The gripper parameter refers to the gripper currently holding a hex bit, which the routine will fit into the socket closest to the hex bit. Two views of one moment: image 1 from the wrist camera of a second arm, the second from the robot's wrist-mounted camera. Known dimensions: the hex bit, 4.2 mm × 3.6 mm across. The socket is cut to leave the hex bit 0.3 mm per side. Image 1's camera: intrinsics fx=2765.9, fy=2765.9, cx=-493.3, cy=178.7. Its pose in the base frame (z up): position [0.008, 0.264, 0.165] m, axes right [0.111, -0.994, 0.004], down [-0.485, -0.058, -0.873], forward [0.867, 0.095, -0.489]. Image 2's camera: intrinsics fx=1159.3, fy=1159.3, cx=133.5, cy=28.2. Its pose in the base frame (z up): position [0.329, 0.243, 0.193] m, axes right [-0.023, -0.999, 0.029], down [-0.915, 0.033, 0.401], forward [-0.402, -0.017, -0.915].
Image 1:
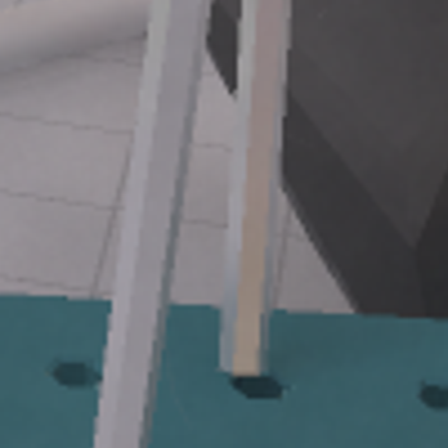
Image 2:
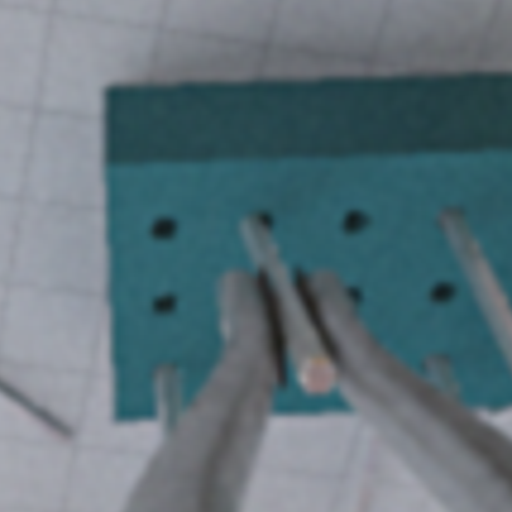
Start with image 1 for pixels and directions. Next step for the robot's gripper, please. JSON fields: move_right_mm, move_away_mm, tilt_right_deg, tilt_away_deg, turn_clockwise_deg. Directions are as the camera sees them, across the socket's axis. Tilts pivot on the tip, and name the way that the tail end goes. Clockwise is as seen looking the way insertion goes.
{"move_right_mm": 1.7, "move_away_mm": -0.1, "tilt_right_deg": 5, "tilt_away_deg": -20, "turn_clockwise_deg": -2}
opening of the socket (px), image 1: [259, 383]
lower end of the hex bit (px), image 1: [242, 372]
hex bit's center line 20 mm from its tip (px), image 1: [256, 150]
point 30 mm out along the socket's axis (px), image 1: [308, 83]
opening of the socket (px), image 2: [260, 226]
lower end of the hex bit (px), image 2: [251, 226]
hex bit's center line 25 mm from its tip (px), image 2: [269, 265]
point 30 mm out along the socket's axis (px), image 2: [287, 342]
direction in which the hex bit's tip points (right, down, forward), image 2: [0.00, -0.06, 1.00]
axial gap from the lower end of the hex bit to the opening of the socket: 0.7 mm
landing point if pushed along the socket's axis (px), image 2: [251, 224]
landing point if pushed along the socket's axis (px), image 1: [241, 379]
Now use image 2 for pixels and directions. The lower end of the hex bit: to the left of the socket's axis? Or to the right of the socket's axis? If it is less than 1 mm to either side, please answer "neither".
left
